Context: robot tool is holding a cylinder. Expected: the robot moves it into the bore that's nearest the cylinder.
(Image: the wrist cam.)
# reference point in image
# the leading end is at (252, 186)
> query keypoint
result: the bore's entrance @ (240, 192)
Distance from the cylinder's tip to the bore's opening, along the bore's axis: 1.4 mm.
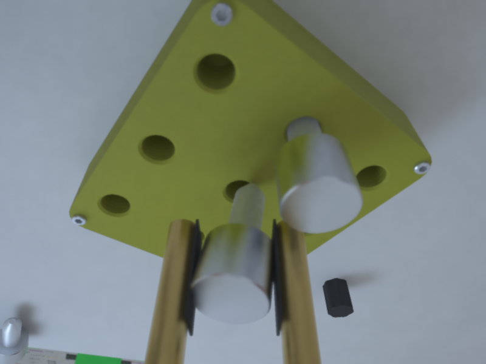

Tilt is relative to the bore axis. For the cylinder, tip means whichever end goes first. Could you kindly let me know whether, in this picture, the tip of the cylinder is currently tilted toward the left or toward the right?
The tip is tilted toward the right.
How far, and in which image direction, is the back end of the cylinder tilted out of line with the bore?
9° to the left
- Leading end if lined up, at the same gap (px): (240, 195)
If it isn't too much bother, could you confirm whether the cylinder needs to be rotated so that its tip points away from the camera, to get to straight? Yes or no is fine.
No
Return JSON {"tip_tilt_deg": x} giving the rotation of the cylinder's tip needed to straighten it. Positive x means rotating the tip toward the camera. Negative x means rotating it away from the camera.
{"tip_tilt_deg": 7}
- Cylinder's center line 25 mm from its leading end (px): (243, 232)
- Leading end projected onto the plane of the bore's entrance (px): (252, 184)
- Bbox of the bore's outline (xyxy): [225, 181, 254, 202]
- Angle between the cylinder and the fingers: 12°
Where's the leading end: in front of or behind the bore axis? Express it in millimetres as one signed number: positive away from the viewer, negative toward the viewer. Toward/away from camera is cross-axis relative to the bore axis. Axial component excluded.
-4
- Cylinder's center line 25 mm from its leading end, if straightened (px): (254, 238)
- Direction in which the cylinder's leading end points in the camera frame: [0.13, -0.60, 0.79]
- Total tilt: 11°
